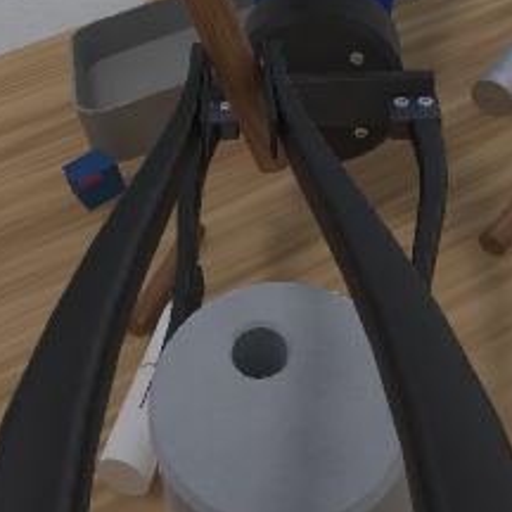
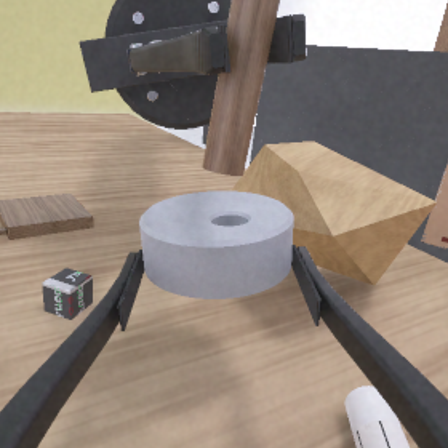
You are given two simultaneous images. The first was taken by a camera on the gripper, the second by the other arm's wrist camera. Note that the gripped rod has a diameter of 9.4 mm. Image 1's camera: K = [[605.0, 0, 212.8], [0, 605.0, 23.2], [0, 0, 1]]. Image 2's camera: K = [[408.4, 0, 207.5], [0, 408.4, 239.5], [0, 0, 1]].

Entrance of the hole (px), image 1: (259, 348)
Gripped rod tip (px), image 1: (275, 159)
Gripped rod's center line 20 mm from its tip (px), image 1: (246, 91)
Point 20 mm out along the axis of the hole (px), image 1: (247, 275)
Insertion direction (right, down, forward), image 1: [0.14, 0.91, 0.39]
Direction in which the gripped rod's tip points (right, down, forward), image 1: [0.36, 0.84, 0.40]
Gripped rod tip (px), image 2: (222, 170)
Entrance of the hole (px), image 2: (229, 218)
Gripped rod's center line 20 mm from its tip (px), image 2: (241, 75)
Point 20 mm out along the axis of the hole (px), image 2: (228, 155)
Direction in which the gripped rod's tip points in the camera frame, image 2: [-0.18, 0.93, 0.32]
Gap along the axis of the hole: 23.1 mm
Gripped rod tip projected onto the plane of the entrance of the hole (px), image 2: (224, 263)
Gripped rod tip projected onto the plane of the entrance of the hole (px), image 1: (285, 235)
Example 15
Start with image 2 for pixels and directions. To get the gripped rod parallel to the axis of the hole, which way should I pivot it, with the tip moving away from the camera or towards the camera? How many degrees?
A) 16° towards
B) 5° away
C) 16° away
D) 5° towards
B
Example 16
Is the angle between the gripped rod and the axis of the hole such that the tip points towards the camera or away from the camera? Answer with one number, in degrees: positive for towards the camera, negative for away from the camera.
5
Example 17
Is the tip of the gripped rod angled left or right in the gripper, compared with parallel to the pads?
Left
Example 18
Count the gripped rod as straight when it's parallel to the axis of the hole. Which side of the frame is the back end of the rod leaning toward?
Right
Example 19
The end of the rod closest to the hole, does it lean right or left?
It leans left.
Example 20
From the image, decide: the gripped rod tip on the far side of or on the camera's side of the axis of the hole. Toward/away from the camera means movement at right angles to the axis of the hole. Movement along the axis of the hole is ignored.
Camera's side
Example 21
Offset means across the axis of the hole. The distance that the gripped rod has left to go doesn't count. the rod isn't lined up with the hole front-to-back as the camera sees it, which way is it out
forward, toward the camera
